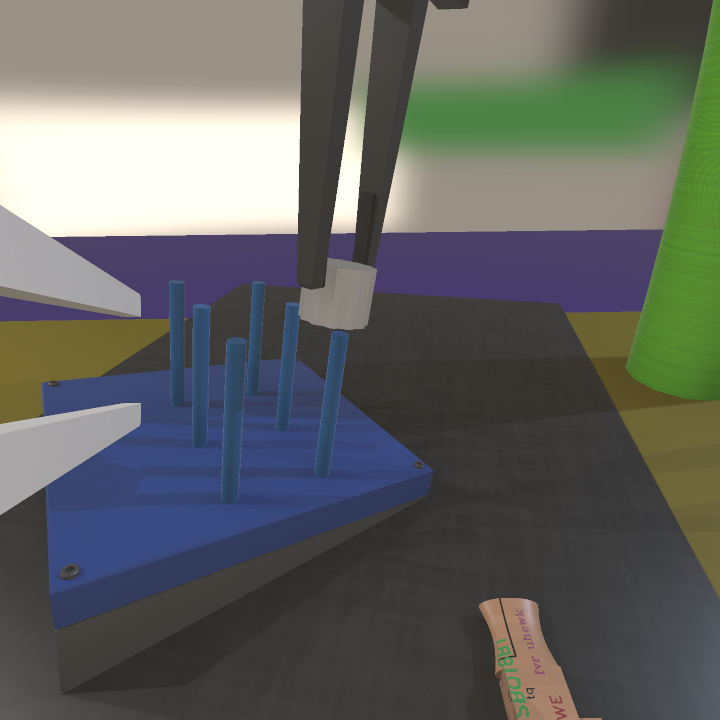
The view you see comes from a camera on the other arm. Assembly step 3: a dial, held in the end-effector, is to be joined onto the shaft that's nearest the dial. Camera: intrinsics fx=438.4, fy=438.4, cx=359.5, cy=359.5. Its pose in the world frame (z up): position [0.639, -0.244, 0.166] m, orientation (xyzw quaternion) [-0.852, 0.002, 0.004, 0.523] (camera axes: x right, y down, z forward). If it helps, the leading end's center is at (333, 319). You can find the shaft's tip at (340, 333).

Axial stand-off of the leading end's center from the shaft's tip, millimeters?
8.2 mm
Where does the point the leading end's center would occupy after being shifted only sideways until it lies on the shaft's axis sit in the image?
(342, 314)
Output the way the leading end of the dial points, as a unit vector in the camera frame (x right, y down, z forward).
[-0.16, 0.93, 0.32]
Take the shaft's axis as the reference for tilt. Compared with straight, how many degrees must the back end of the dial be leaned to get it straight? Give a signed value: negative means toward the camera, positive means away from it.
-2°
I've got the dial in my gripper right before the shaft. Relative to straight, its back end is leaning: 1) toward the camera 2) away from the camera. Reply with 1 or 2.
2
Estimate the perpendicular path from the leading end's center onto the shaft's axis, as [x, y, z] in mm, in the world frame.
[3.4, 9.1, -1.4]
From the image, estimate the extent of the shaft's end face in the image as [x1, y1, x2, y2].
[331, 330, 348, 336]
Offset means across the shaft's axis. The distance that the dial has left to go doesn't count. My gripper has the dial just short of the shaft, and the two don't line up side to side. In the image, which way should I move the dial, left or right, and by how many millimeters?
Right, 3.5 mm
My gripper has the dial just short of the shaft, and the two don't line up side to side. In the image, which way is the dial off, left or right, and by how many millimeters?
Left, 3.5 mm
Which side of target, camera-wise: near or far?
Near.
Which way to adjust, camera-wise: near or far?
Far.
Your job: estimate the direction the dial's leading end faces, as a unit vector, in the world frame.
[-0.17, -0.14, -0.98]
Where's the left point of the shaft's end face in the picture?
(331, 332)
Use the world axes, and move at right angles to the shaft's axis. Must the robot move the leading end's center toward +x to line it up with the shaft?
yes
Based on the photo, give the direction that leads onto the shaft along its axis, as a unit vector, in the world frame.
[-0.15, -0.10, -0.98]
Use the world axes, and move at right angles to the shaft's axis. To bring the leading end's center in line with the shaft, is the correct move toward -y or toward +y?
+y
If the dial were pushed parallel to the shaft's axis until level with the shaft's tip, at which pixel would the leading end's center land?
(330, 339)
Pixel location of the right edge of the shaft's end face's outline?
(348, 334)
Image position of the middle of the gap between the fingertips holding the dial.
(338, 281)
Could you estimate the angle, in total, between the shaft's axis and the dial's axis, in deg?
3
